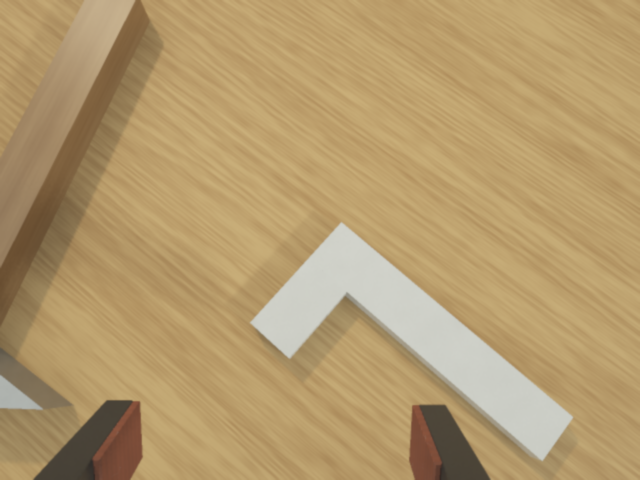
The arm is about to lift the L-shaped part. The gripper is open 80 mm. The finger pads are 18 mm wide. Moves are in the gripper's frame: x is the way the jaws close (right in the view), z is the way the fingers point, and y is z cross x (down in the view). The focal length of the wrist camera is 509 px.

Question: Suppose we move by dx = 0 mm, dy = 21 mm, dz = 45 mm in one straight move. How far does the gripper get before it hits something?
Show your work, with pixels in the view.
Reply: Path of the gripper's tip: [276, 430] to [284, 416]
Height above the table: 73 mm to 24 mm
Nothing is in the way.
Answer: All the way
